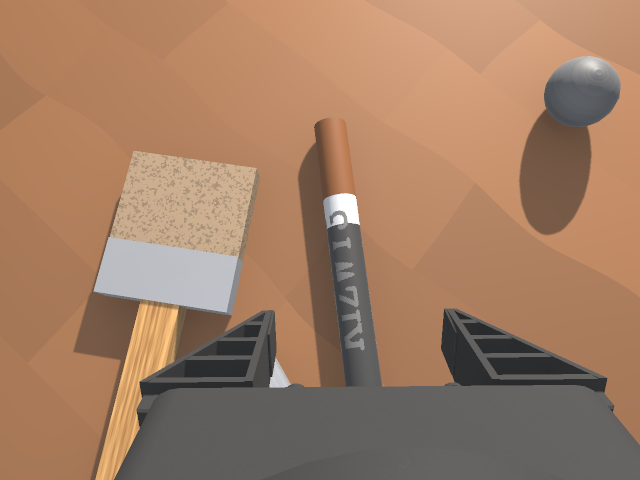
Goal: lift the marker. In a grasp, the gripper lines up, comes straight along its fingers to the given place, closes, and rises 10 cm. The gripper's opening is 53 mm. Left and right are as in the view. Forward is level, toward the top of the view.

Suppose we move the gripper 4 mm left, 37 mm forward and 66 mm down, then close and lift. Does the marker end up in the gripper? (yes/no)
yes
